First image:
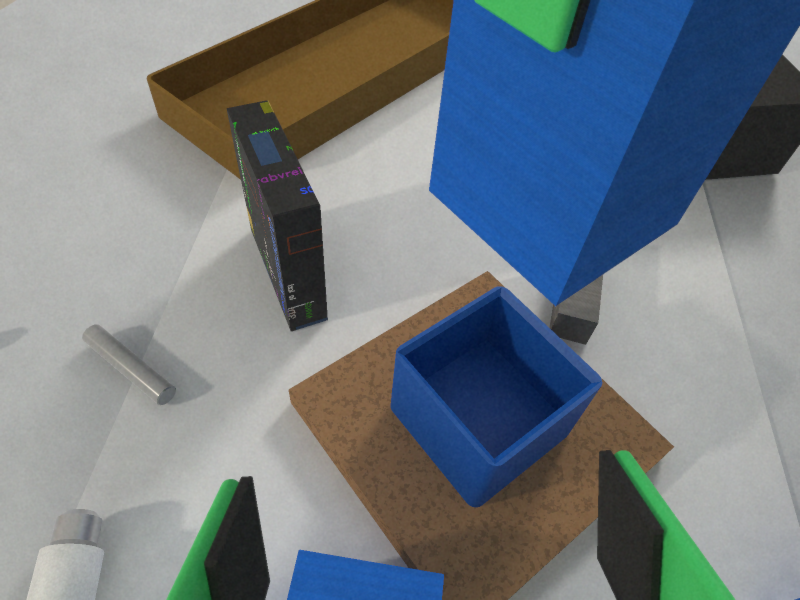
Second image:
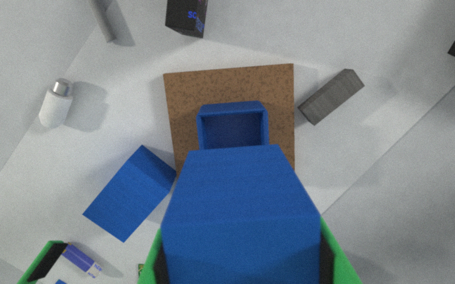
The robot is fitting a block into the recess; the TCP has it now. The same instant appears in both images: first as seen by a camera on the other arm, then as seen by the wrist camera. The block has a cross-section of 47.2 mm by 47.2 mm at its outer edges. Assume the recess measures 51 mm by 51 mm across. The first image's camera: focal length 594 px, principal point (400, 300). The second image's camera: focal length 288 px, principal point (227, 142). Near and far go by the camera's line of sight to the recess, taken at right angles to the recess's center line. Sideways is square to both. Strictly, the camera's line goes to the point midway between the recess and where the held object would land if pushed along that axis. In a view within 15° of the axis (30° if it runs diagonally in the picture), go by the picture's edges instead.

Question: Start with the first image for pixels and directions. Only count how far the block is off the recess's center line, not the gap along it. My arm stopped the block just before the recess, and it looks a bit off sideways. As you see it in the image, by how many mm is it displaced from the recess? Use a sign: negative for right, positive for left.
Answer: +1.5 mm
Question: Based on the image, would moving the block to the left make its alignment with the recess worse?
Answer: Yes
